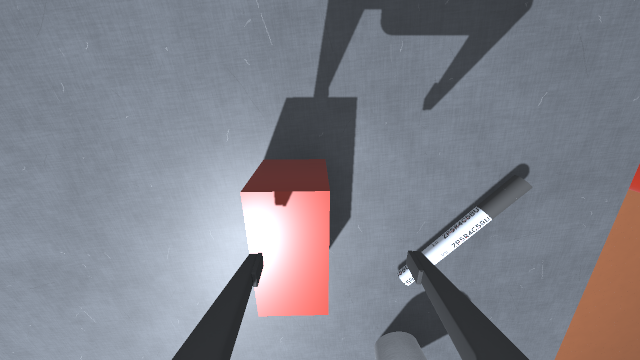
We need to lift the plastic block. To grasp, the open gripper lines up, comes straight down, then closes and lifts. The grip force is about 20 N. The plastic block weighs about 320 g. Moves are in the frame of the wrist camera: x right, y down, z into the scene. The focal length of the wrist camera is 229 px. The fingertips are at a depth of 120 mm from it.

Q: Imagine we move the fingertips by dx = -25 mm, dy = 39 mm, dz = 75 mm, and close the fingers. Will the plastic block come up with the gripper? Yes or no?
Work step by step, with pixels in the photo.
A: Open fingertips: [256, 274] and [344, 273]
Their height above the table: 36 mm
Way in: clear.
The fingers overlap it by 29 mm from their tips.
Width at the pads: 52 mm
Once gripped, the pads press on it head-on.
Weight: about 320 g
Center of mass: [293, 232], 39 mm horizontally from the middle of where it's gripped
The pads can hold that.
Answer: Yes

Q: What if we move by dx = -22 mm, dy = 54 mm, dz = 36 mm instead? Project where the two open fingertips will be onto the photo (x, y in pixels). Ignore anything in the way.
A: [244, 320] and [354, 318]

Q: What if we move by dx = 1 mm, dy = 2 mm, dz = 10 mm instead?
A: [269, 256] and [401, 255]

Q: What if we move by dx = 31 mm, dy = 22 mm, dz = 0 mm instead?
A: [322, 300] and [465, 298]
